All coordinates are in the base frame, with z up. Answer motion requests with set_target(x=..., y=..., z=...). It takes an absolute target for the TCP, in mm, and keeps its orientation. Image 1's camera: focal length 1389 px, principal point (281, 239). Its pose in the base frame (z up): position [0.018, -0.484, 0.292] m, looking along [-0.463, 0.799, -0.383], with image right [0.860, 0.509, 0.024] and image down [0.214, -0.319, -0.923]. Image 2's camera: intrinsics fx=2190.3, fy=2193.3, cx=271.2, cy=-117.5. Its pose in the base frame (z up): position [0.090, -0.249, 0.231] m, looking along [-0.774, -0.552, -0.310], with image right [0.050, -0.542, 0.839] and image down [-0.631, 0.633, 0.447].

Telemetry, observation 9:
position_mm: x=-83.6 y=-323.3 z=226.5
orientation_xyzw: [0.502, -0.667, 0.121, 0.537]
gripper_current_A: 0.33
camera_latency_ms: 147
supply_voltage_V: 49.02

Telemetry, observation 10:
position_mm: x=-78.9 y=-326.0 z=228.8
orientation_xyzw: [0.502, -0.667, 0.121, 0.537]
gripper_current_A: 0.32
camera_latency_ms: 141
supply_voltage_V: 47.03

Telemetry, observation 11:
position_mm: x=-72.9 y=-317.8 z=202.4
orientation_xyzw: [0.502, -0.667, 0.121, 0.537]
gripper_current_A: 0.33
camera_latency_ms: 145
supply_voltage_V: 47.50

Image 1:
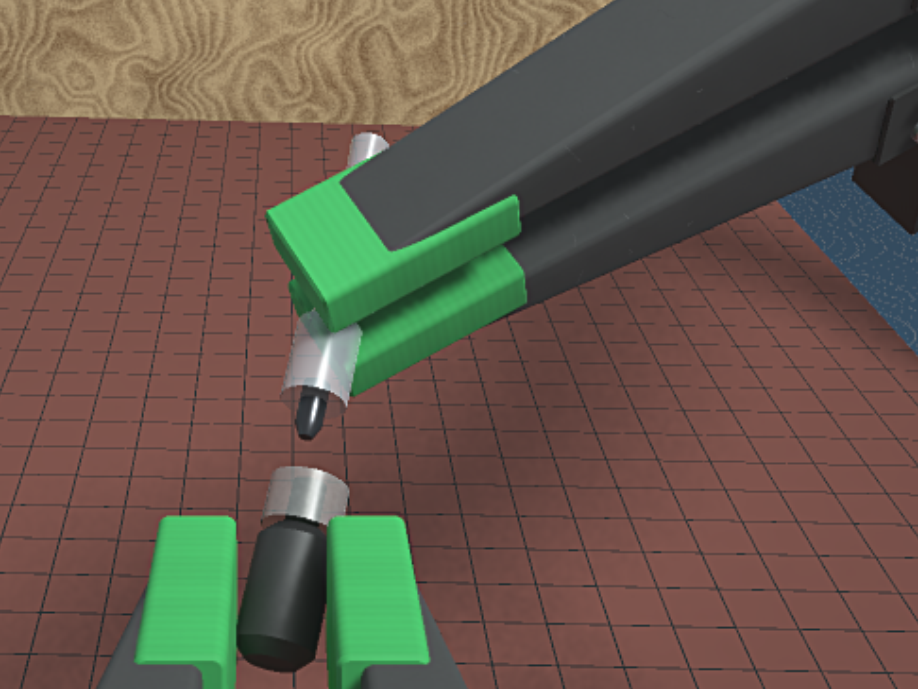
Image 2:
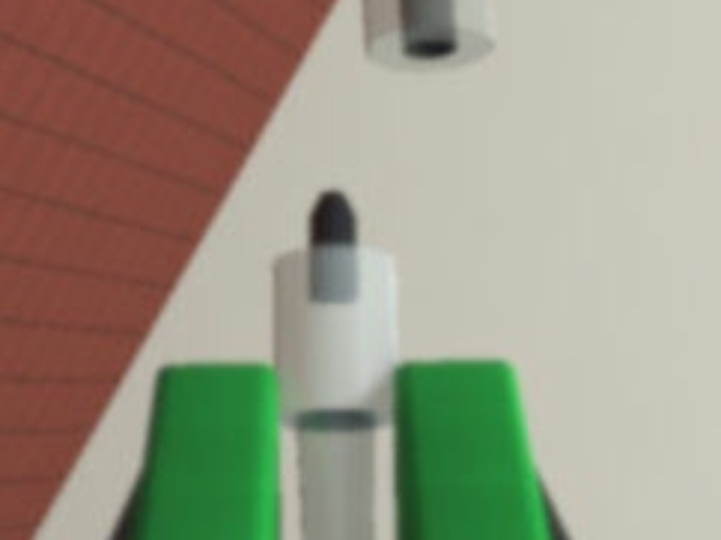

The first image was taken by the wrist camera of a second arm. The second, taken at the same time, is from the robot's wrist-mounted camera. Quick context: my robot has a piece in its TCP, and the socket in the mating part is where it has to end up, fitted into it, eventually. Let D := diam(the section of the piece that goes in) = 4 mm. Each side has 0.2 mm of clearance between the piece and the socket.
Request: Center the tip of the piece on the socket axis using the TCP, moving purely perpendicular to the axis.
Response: set_target(x=-67.8, y=-321.6, z=209.7)
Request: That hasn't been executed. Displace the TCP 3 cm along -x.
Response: set_target(x=-102.9, y=-317.8, z=202.4)
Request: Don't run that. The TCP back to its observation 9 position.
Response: set_target(x=-83.6, y=-323.3, z=226.5)
